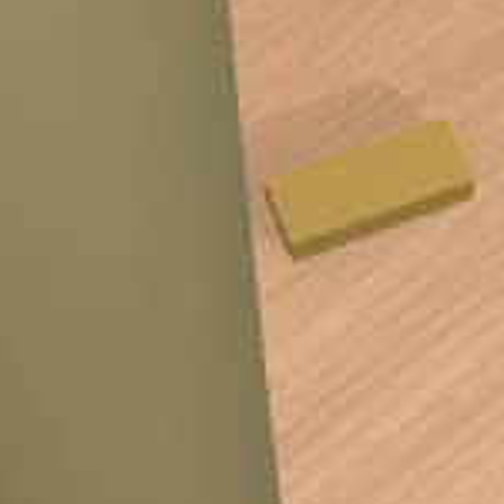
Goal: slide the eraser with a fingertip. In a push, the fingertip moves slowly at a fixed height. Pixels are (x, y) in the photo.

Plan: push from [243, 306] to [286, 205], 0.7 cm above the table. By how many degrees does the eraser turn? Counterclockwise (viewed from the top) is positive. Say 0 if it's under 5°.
-14
